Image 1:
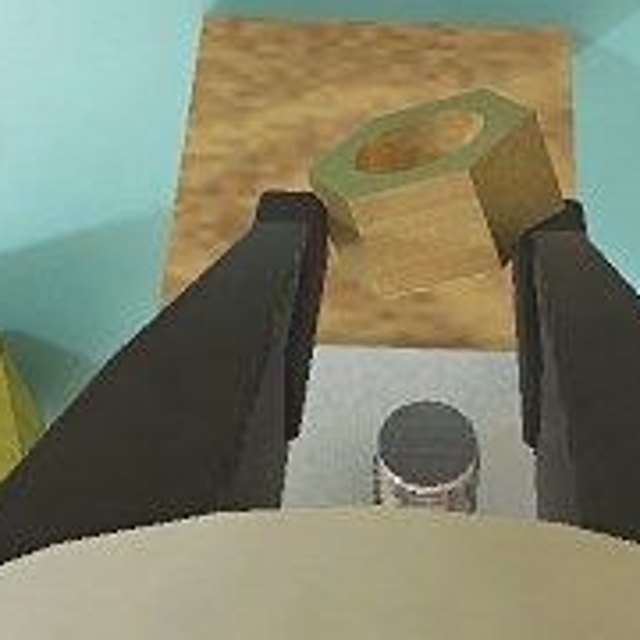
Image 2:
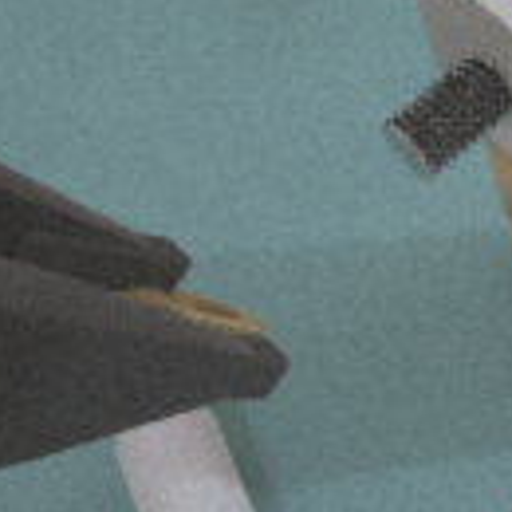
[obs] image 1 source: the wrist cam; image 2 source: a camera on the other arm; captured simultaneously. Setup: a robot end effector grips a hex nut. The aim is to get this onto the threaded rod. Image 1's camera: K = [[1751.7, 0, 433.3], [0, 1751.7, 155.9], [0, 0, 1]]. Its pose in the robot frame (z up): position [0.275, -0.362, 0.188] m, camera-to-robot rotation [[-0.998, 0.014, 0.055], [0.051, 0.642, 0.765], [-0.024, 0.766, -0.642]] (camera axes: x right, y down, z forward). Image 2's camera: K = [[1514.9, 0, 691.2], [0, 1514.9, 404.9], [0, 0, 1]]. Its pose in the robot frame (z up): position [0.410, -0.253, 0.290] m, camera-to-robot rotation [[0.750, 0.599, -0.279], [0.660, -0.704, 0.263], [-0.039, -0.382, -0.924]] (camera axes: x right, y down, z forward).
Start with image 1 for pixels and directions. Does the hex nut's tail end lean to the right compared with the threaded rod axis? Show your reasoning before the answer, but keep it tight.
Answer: Leading end at (452, 238)
10 mm back along its center line: (418, 143)
If it were straight, that would be at (456, 170)
The difference has a component of 38.7 px to the left
At about 11.09 px/mm, that's 38.7 / 11.09 = 3.5 mm
Its tail end leans asin(3.5 / 10) = 20° that way, so its leading end points to the right
So: no
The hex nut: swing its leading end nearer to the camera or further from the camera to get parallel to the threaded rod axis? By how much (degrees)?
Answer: further, 28 deg
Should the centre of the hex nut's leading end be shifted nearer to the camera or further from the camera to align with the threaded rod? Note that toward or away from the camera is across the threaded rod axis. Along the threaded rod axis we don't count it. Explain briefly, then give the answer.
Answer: Image 1: leading end at (452, 238), threaded rod at (427, 443)
Image 2: leading end at (198, 304), threaded rod at (405, 153)
Let g be the gap along the axis, d the offset away from image 1's camera, and s the offset to the right in image 1
s ≈ 1.6 mm
In image 1 it looks 19.0 mm out along the axis: 0.51 g + 0.86 d - 0.01 s = 19.0
In image 2 it looks 38.1 mm out along the axis: 0.98 g + 0.18 d + 0.11 s = 38.1
Solving: g = 38.9 mm, d = -0.9 mm
So: further
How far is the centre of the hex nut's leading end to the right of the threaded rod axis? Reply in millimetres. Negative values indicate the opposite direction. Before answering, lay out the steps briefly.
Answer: Leading end at (452, 238), threaded rod at (427, 443)
Gap along the axis ≈ 38.9 mm
Pushed straight on, it lands at (441, 452)
Its miss has a component of 14.4 px to the right
Scale that way ≈ 9.04 px/mm
Offset = 14.4 / 9.04 = 1.6 mm
So: 1.6
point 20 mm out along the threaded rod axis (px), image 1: (431, 342)
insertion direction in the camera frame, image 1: [-0.02, 0.64, 0.77]
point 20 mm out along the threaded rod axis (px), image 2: (305, 234)
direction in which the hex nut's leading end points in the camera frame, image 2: [0.33, -0.94, -0.11]
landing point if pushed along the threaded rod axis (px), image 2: (397, 144)
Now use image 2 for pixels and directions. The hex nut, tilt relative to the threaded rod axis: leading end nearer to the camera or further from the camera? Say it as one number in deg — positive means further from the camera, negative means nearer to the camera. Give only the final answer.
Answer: -13
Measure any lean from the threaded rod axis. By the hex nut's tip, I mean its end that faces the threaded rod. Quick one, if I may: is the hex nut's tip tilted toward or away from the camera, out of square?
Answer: Toward
